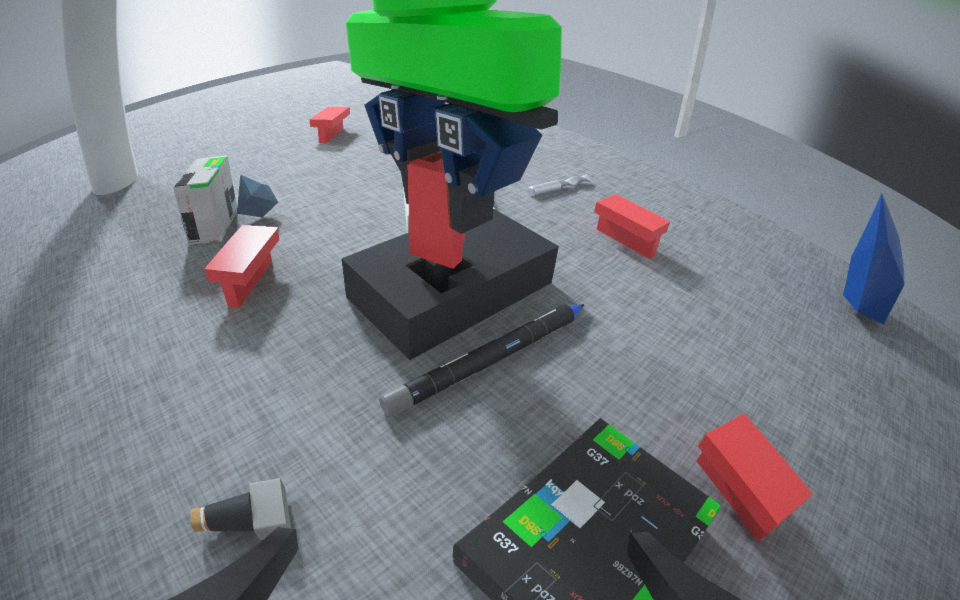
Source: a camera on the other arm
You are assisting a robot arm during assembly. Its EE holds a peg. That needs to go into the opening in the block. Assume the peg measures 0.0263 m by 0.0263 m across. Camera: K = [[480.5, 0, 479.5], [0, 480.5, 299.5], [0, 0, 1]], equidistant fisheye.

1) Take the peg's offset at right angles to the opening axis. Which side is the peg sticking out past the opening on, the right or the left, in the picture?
left

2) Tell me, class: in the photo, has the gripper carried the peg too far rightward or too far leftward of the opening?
It has carried it too far leftward.

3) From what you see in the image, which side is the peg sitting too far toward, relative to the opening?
The left

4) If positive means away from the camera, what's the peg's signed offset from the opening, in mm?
+3.9 mm

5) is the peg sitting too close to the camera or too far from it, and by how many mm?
too far from the camera, 3.9 mm

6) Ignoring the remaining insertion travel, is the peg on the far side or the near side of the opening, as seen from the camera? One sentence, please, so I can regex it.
It is on the far side.

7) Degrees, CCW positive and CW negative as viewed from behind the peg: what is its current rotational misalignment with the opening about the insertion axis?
19°
